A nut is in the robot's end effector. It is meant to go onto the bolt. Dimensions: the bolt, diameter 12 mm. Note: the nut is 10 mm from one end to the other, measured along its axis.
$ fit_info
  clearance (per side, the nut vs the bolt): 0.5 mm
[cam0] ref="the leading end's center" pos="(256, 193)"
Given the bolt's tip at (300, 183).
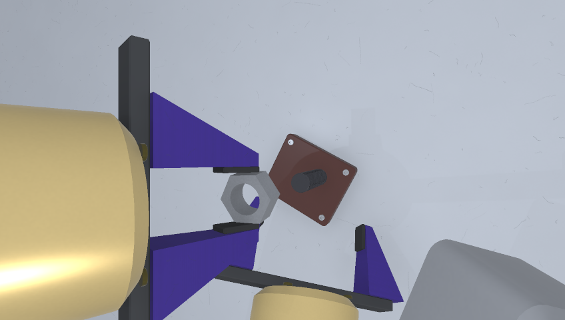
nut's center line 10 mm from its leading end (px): (244, 199)

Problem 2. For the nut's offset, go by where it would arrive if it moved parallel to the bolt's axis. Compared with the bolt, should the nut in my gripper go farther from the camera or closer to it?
It should go farther from the camera.

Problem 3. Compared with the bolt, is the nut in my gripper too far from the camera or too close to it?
It's too close to the camera.
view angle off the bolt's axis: 20°
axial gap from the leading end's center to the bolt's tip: 59.8 mm
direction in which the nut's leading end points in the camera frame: [0.36, -0.14, 0.92]
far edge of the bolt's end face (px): (291, 185)

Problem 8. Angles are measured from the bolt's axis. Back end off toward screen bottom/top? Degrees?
Toward screen bottom, 6°

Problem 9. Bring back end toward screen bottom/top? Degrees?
Toward screen top, 6°
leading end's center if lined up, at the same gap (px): (254, 197)
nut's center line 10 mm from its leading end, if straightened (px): (244, 196)
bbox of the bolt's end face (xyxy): [290, 173, 309, 192]

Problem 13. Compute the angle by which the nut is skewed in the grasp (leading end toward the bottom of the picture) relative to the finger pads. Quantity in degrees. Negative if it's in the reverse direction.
-8
